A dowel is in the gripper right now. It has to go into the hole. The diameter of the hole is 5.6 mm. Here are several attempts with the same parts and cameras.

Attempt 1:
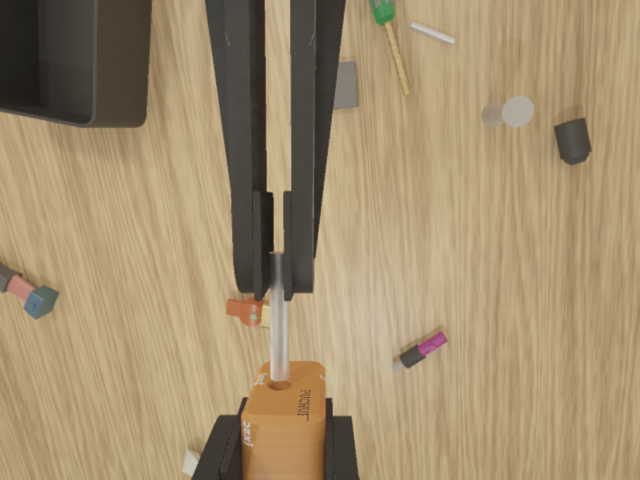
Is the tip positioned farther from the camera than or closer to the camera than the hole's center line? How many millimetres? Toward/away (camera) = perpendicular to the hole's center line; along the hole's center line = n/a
0.0 mm
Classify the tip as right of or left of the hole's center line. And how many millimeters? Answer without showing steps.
0.0 mm
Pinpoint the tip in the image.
(280, 376)

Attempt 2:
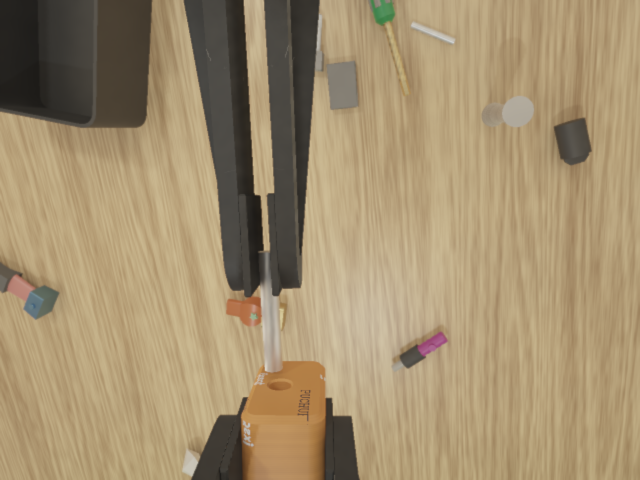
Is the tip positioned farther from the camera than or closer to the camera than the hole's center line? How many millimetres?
farther, 6.6 mm
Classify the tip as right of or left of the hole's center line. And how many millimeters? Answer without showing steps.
left, 1.6 mm
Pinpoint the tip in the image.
(273, 368)

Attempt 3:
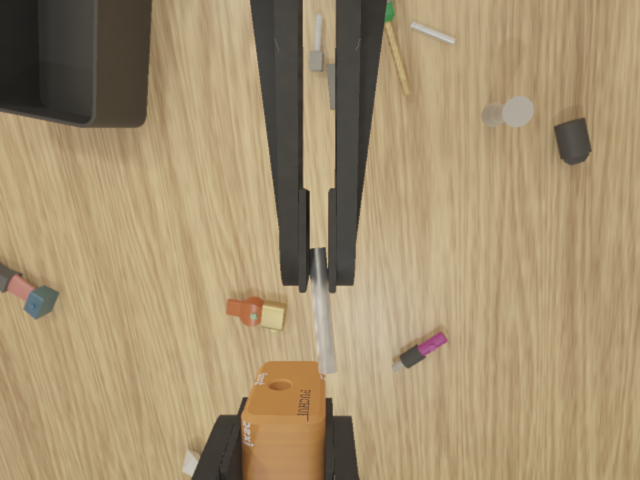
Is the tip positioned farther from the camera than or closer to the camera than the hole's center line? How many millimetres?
farther, 0.5 mm
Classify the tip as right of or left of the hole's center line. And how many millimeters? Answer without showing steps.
right, 12.0 mm
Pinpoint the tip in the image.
(327, 371)

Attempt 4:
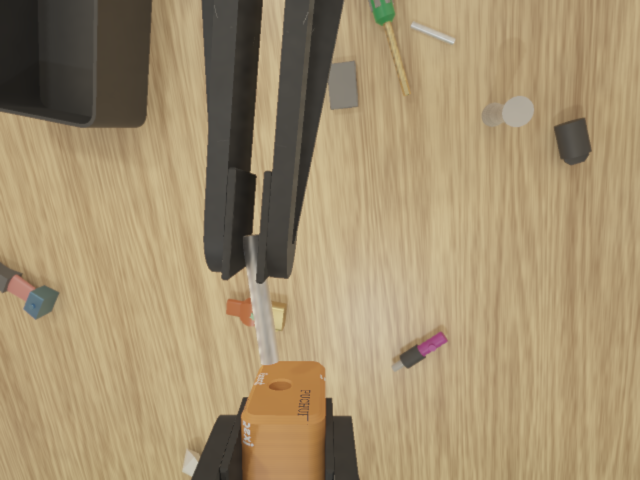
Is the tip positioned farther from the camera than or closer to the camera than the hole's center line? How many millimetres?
closer, 0.7 mm
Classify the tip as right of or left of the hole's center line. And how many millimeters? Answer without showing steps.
left, 2.4 mm
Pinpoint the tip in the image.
(270, 360)

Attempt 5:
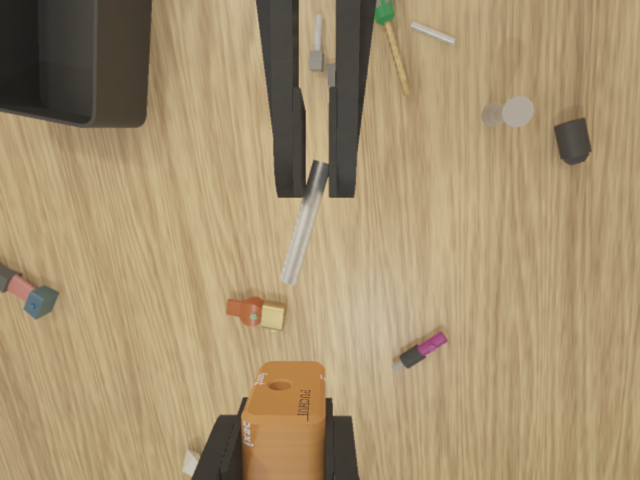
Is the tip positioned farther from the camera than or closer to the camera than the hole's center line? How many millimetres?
farther, 4.7 mm
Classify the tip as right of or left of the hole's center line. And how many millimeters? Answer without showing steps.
right, 2.3 mm
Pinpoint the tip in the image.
(288, 281)

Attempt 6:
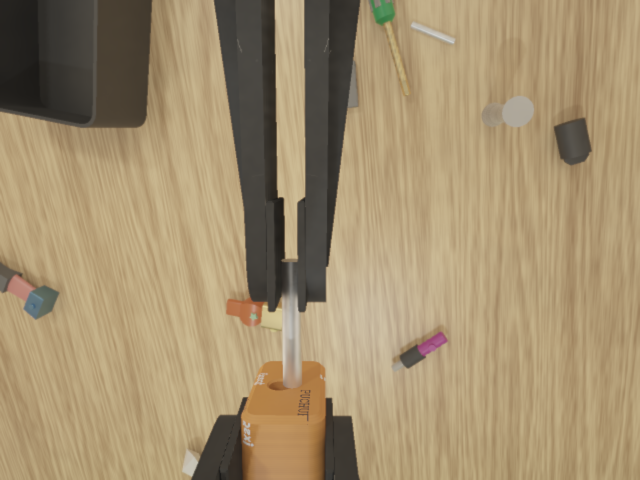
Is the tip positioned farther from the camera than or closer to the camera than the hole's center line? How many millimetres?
closer, 0.4 mm
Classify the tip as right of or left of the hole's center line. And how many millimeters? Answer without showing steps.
right, 3.1 mm
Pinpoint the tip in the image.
(292, 383)

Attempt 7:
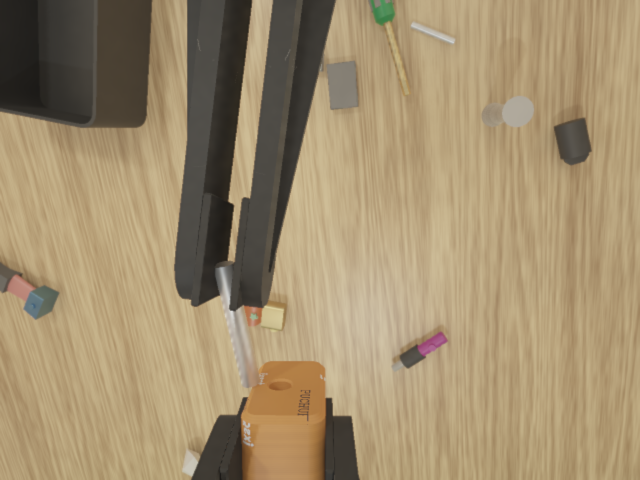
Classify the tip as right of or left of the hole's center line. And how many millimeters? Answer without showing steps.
left, 7.2 mm
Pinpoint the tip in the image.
(251, 381)

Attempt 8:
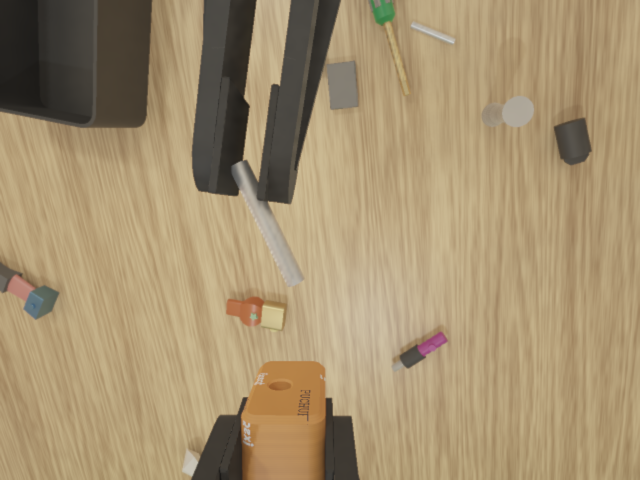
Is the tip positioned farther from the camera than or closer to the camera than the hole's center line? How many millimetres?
closer, 0.5 mm
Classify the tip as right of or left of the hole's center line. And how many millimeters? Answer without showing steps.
right, 4.1 mm
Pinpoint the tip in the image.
(296, 282)
